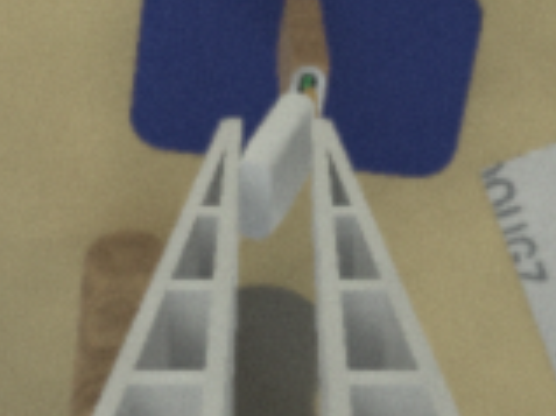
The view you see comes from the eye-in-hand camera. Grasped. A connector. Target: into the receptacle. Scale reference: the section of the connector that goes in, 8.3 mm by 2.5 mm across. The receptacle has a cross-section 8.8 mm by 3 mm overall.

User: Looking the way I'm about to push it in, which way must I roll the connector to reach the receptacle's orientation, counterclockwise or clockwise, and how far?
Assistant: Clockwise, 7°.

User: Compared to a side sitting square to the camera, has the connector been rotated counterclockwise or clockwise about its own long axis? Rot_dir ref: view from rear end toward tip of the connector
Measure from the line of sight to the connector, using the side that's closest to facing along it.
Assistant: counterclockwise

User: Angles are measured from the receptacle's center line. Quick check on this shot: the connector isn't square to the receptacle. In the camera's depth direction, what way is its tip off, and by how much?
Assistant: Away from the camera, 2°

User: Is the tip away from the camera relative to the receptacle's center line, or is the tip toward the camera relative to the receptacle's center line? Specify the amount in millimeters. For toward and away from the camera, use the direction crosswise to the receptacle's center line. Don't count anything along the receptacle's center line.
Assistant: toward, 2 mm

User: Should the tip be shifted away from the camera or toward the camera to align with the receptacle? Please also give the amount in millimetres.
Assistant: away, 2 mm
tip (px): x=310, y=112
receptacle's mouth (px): x=305, y=98
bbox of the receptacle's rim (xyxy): [293, 73, 317, 123]
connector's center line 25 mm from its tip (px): x=260, y=190
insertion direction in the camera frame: [-0.03, -0.35, 0.94]
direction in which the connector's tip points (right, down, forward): [0.29, -0.33, 0.90]
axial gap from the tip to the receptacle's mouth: 9 mm
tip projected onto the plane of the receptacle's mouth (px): x=307, y=87
